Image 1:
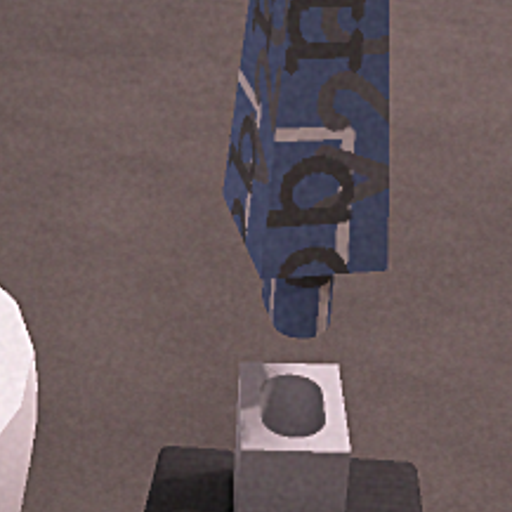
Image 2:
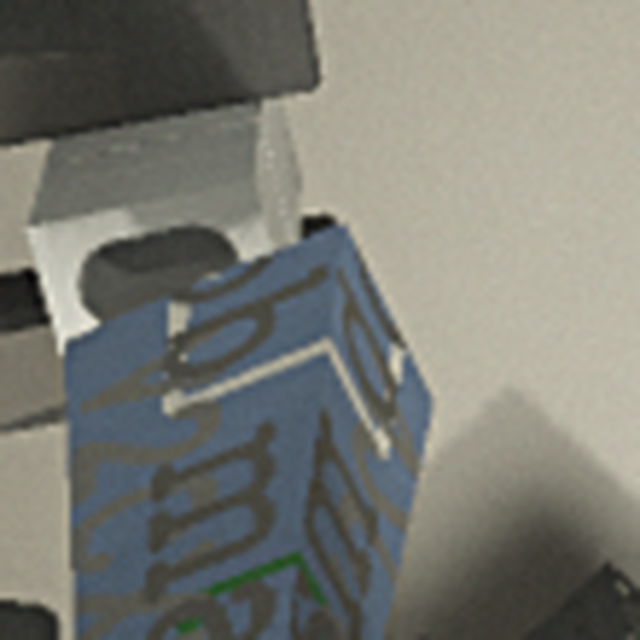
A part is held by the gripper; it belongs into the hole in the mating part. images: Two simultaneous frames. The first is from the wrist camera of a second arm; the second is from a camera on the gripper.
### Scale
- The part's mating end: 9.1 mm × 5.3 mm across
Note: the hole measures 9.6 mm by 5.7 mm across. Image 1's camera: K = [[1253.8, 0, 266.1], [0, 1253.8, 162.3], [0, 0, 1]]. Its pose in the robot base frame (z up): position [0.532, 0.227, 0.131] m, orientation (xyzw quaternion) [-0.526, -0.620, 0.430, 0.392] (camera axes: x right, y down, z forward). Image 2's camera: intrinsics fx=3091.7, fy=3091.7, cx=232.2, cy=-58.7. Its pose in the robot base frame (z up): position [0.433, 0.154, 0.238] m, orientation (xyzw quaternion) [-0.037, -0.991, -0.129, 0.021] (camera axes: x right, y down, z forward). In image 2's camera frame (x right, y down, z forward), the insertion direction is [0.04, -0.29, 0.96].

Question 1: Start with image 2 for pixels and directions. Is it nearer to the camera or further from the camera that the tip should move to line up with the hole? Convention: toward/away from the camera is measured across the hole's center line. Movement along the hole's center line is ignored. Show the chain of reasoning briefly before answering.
Image 2: tip at [255, 304], hole at [160, 279]
Image 1: tip at [295, 312], hole at [292, 404]
Let g be the gap along the axis, d the offset away from image 2's camera, and s the offset to the right in image 2
s ≈ 5.4 mm
In image 2 it looks 0.5 mm out along the axis: 0.4 g + 0.92 d - 0.04 s = 0.5
In image 1 it looks 8.3 mm out along the axis: 0.82 g - 0.15 d + 0.56 s = 8.3
Solving: g = 6.1 mm, d = -1.9 mm
Final answer: further
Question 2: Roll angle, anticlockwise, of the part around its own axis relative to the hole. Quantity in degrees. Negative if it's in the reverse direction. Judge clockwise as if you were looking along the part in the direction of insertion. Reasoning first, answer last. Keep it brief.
Across its tip, its midline runs from [184, 334] to [326, 274]
Matched to the hole, that would run from [179, 320] to [332, 288]
So it's rolled about 12° anticlockwise
Final answer: 12
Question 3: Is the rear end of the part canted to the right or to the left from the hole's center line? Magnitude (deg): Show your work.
Tip at [255, 304]
30 mm back along its center line: [231, 574]
If it were straight, that would be at [231, 574]
The difference has a component of 0.0 px to the left
At about 22.26 px/mm, that's 0.0 / 22.26 = 0.0 mm
Its rear end leans asin(0.0 / 30) = 0° that way
Final answer: 0 degrees
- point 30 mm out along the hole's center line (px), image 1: [315, 92]
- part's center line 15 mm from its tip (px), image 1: [305, 164]
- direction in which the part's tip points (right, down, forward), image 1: [-0.05, 0.91, 0.42]
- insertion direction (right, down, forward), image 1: [-0.05, 0.91, 0.42]
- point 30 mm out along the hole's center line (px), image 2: [118, 532]
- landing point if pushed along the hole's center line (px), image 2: [259, 260]
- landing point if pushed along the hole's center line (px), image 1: [291, 368]
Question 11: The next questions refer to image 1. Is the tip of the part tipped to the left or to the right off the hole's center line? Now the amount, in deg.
0 degrees
